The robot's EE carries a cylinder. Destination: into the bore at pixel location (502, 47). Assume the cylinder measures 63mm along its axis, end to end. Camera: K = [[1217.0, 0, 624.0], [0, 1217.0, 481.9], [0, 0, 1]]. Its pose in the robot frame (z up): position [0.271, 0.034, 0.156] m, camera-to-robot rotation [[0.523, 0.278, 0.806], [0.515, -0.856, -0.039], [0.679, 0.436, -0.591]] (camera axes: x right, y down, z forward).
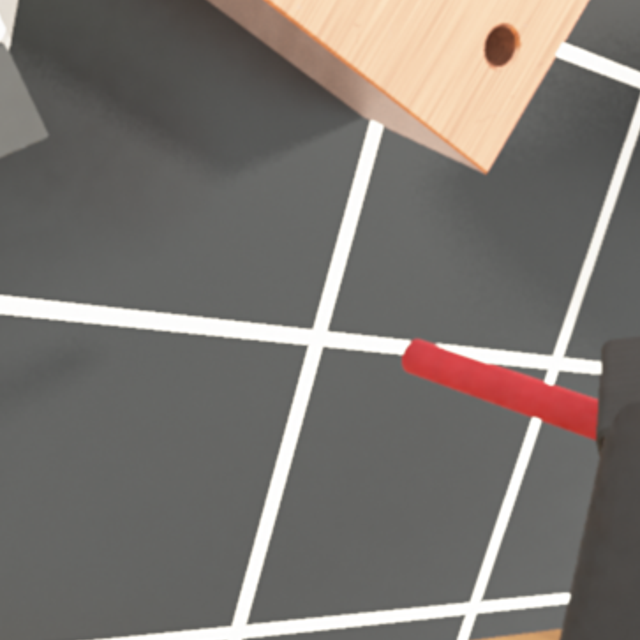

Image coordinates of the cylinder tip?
x=413, y=355

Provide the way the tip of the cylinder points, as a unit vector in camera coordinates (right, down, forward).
[-0.79, -0.30, 0.53]

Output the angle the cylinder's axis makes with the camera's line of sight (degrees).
47°

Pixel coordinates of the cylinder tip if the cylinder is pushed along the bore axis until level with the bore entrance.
x=383, y=336

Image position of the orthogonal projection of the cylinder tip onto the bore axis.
x=536, y=59

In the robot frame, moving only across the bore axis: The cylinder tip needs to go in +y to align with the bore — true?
Yes

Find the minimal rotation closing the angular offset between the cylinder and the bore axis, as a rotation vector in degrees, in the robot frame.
[10, -4, 0]

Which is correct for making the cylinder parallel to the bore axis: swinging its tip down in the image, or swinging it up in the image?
Up

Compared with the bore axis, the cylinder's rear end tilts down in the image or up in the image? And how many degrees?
Up, 9°

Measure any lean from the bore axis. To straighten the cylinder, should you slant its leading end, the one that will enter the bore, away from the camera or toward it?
away

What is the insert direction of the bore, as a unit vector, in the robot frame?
[0.00, 0.00, -1.00]
